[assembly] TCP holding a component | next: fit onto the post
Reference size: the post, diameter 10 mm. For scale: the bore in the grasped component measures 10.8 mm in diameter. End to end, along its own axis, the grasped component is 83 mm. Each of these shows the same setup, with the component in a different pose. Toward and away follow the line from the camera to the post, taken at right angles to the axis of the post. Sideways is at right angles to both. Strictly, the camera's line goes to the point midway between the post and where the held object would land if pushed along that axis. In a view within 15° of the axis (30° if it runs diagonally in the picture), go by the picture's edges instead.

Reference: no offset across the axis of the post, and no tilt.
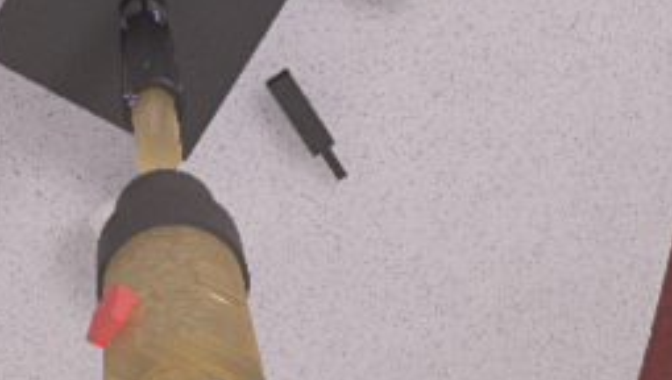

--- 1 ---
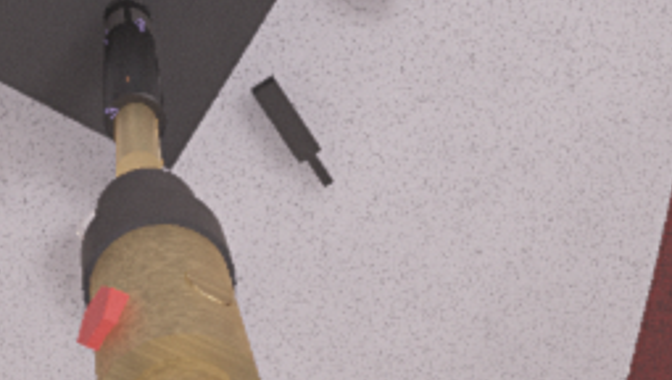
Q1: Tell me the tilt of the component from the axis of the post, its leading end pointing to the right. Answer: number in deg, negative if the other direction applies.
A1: -2.3

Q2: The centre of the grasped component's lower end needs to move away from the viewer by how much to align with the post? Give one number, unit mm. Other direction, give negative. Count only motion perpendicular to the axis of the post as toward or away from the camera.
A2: 4

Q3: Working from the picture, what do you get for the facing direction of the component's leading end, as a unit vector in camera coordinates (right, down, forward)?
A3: [-0.07, -0.32, 0.95]

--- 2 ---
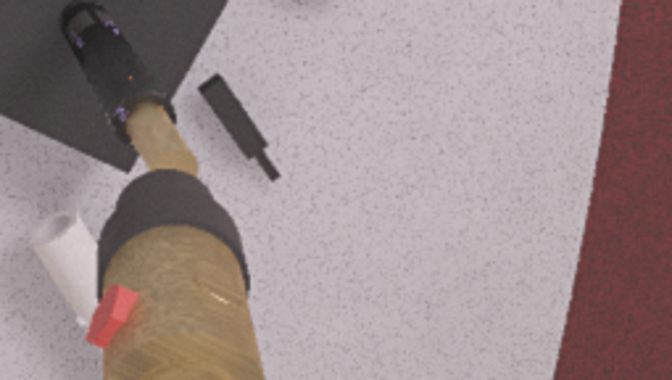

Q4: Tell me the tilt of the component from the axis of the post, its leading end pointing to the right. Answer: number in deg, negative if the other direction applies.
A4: 9.2

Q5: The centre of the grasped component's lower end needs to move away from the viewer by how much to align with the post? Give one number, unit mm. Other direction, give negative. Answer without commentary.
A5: 4

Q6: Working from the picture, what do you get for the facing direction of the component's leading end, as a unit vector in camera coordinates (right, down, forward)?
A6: [-0.02, -0.32, 0.95]

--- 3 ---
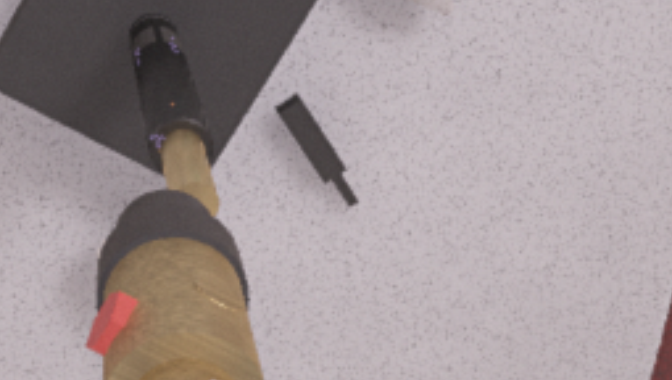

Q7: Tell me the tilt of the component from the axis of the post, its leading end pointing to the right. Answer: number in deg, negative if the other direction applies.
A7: 1.1

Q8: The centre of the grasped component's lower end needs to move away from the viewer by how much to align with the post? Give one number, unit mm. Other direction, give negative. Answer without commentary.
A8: 2

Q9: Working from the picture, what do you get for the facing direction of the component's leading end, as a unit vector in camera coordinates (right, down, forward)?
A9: [-0.02, -0.25, 0.97]
